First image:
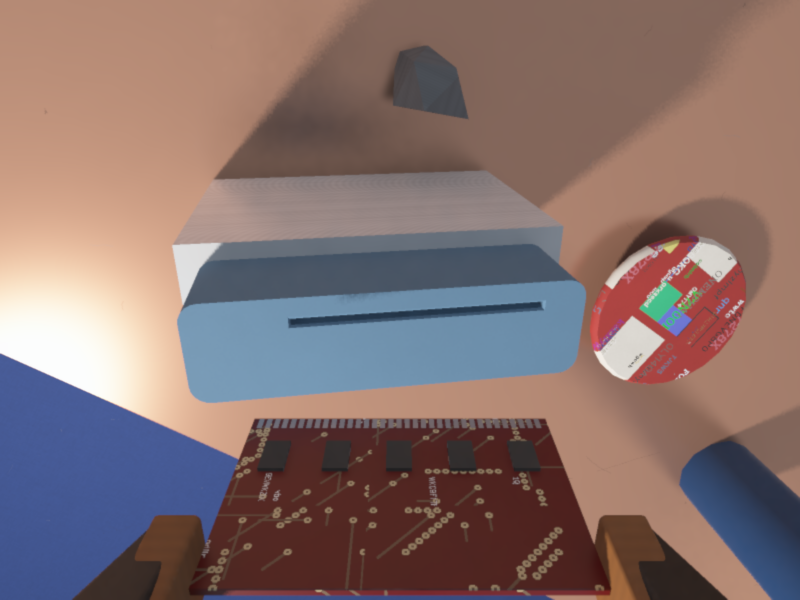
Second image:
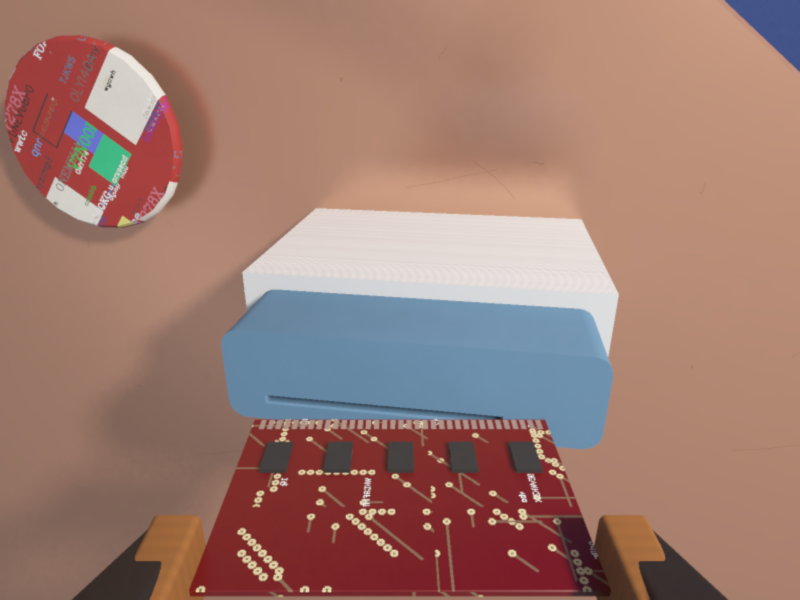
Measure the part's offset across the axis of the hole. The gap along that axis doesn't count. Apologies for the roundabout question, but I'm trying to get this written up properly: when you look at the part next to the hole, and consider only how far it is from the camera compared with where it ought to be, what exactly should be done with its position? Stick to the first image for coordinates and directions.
Move it closer to the camera
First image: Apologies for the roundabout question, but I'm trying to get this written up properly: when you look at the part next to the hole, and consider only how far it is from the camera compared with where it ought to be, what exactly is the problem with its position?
It's too far from the camera
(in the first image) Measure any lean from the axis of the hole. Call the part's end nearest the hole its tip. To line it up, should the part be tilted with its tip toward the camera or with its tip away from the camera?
Tilt it 3° with its tip toward the camera.
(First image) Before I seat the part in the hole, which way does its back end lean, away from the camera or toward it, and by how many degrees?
Toward the camera, by 3 degrees.
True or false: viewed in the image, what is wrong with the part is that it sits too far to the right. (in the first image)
False
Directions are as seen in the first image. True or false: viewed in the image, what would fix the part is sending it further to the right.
True
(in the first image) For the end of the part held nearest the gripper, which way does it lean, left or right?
left
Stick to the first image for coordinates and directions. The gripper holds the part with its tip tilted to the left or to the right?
The tip is tilted to the right.
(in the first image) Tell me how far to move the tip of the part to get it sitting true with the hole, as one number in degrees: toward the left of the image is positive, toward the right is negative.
8°
